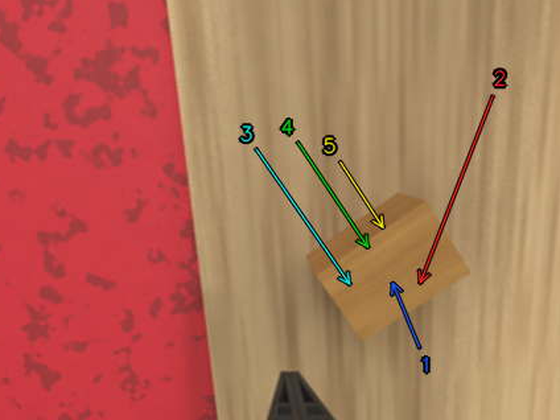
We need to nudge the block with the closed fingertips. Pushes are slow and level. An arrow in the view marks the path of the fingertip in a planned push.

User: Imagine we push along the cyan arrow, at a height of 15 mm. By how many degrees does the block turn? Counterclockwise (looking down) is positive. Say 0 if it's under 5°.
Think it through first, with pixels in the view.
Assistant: The push goes from (256, 149) to (349, 283).
In the view, it goes mostly down.
The center of mass is at (381, 263).
The push's line passes left of the center of mass.
Pushing down, left of the center of mass, turns it counterclockwise.
Answer: 38
